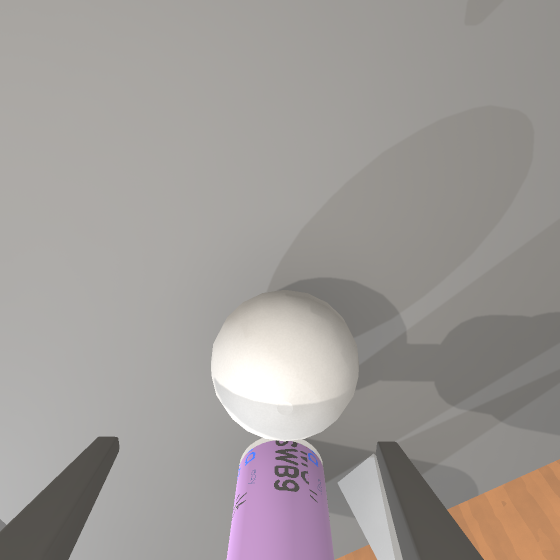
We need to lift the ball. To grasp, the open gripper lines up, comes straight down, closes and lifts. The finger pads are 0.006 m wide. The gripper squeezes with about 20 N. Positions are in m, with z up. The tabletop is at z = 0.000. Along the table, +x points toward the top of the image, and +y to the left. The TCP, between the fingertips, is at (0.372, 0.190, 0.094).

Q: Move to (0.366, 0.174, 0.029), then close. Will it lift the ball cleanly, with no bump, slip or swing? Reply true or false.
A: true

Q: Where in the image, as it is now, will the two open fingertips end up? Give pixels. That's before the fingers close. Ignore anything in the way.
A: (201, 361) and (380, 365)

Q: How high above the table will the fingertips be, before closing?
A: 0.029 m
